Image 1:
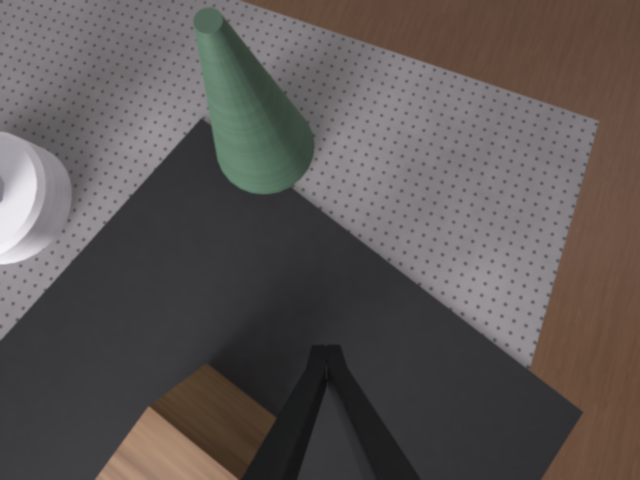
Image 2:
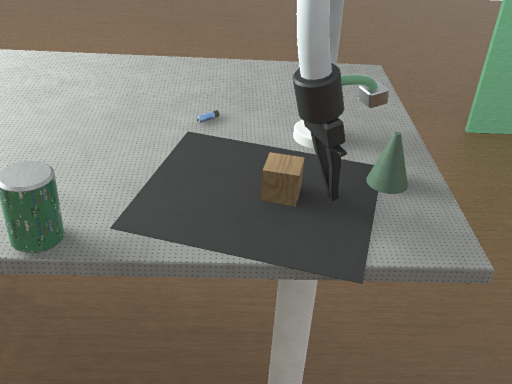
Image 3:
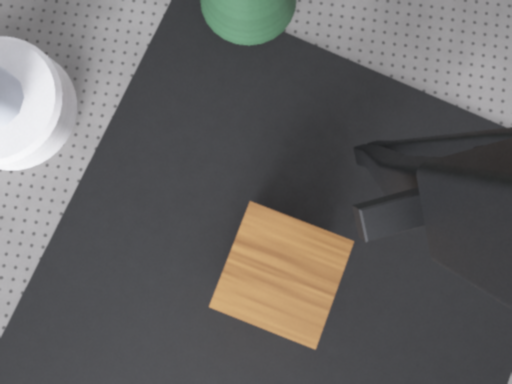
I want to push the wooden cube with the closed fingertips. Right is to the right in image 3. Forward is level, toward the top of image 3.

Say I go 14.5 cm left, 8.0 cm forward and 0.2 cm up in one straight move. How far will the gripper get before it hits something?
All the way
